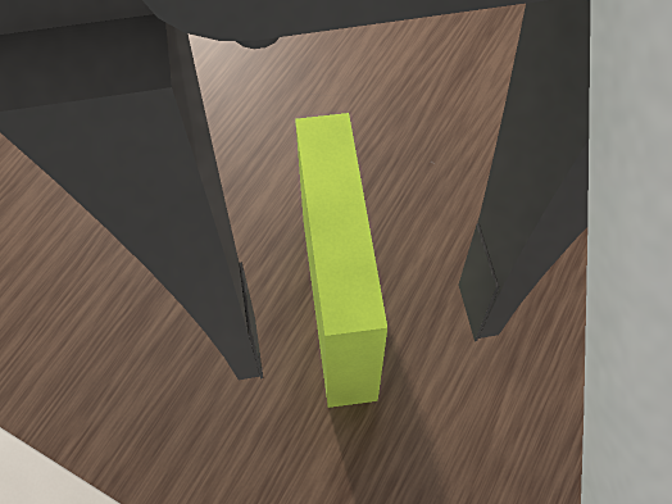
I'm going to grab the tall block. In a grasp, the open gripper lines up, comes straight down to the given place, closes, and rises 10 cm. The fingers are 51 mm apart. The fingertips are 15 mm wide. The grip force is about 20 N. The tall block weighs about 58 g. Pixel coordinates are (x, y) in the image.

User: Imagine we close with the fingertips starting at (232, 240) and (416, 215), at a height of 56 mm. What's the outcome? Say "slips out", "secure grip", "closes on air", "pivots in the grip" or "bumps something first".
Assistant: secure grip
